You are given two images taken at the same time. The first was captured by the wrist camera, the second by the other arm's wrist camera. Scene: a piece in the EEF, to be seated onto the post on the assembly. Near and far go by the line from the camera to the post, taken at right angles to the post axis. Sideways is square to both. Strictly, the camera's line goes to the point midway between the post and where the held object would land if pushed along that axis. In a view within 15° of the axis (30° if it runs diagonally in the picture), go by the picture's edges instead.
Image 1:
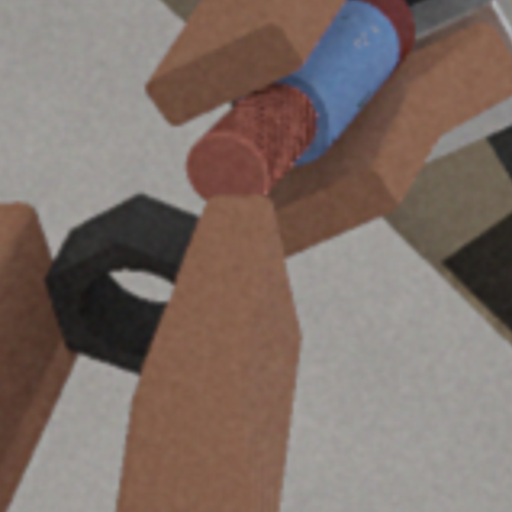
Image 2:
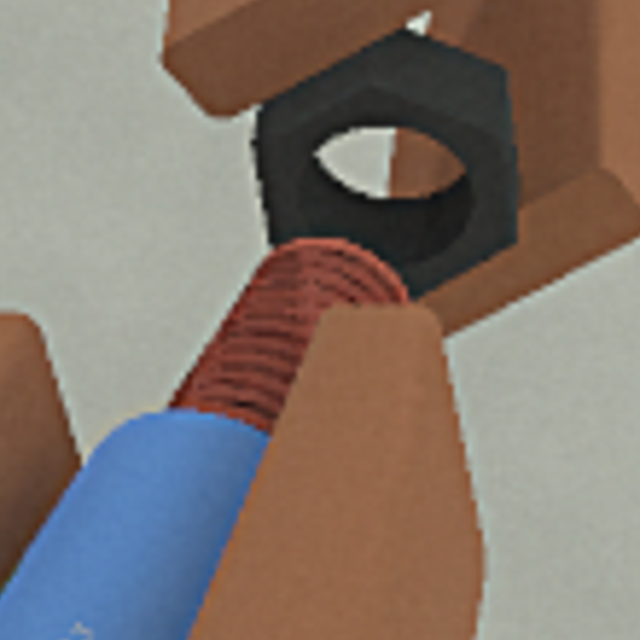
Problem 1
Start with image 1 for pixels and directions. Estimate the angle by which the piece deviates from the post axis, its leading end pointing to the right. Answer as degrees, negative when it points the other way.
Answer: -14
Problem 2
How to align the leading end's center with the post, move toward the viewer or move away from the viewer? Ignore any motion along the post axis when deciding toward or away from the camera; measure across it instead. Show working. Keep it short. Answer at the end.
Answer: Image 1: leading end at (159, 261), post at (225, 173)
Image 2: leading end at (386, 198), post at (334, 300)
Let g be the gap along the axis, d the offset away from image 1's camera, and s the offset to the right in image 1
s ≈ 1.1 mm
In image 1 it looks 9.0 mm out along the axis: 0.52 g + 0.85 d - 0.01 s = 9.0
In image 2 it looks 6.0 mm out along the axis: 0.67 g - 0.72 d - 0.19 s = 6.0
Solving: g = 12.5 mm, d = 3.0 mm
Final answer: Toward
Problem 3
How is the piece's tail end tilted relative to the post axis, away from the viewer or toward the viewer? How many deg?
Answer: Away, 5°
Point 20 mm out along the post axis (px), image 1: (130, 270)
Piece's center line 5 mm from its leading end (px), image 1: (143, 299)
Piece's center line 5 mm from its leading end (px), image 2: (392, 148)
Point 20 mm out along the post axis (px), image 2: (458, 88)
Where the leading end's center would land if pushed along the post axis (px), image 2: (304, 338)
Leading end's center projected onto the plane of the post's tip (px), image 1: (215, 201)
